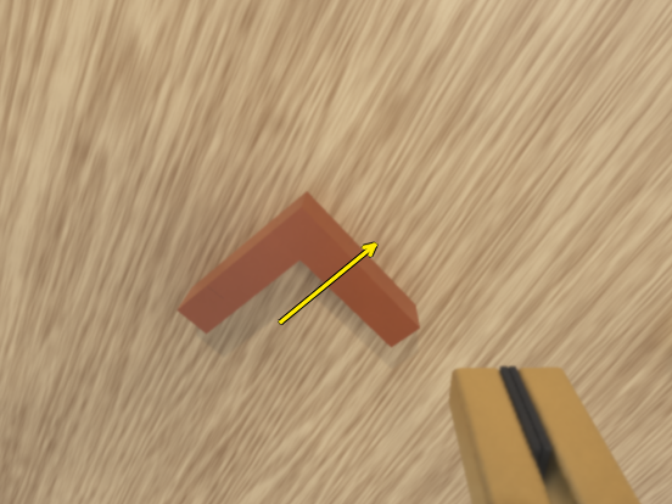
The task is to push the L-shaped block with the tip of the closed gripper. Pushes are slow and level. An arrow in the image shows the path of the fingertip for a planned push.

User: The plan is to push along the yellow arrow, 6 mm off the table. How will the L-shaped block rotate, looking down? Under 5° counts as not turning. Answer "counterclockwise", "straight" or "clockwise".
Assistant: counterclockwise
